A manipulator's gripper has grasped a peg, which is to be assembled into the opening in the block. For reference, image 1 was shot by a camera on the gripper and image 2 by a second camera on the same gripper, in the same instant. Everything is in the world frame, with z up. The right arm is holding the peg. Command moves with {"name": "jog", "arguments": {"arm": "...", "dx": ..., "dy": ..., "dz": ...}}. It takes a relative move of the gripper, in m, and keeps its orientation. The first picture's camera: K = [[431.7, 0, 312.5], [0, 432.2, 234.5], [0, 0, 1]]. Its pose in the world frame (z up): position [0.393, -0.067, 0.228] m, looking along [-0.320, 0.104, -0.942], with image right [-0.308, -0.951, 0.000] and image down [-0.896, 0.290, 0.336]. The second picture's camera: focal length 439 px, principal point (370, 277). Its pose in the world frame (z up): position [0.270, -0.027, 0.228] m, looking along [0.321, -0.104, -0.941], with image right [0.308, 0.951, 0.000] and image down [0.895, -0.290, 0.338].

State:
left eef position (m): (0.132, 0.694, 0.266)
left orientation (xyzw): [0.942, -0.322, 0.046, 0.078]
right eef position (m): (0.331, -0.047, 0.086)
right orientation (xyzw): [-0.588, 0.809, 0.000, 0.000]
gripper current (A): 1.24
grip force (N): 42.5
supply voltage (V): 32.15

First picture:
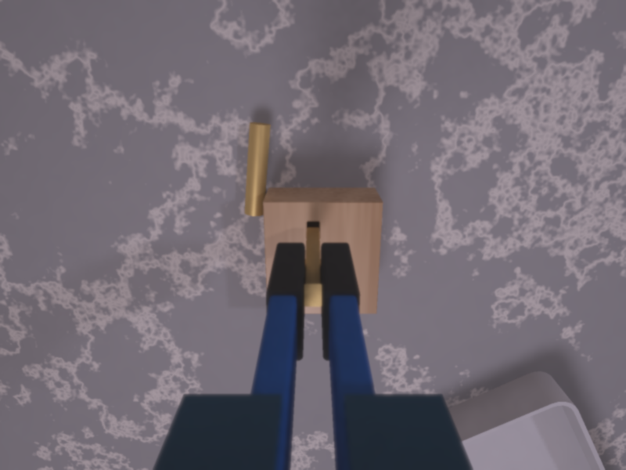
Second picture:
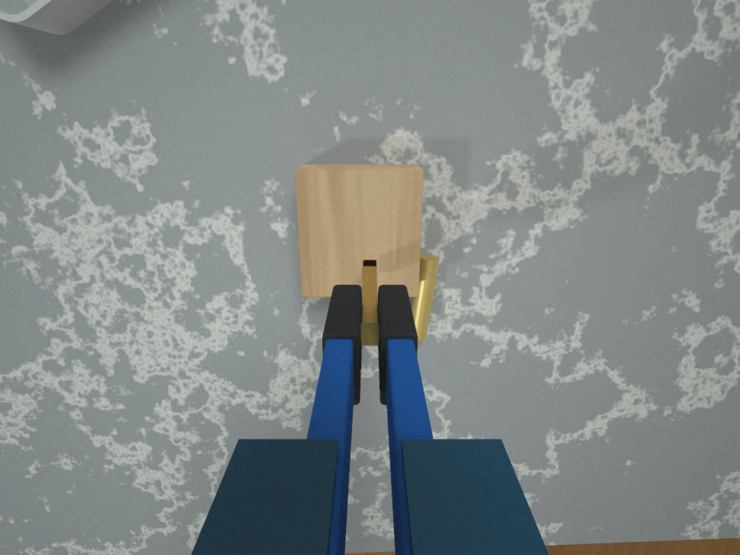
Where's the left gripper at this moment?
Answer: (0.132, 0.694, 0.266)
